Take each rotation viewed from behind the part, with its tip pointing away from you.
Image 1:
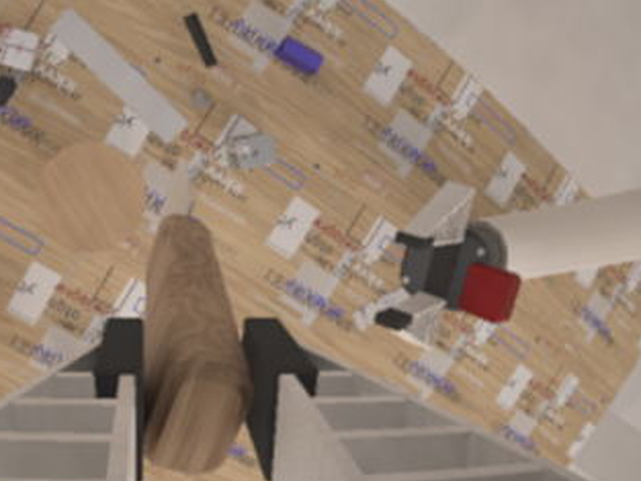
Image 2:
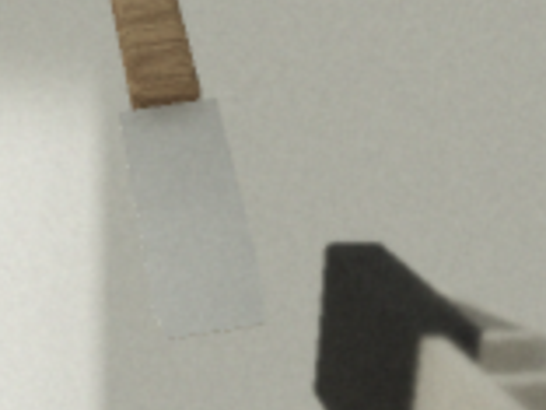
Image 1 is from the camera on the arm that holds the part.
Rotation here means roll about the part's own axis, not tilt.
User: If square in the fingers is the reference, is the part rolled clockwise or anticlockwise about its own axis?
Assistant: clockwise

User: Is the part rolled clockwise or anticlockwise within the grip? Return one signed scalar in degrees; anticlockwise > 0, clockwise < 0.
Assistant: -17

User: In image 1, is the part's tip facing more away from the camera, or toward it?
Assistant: away
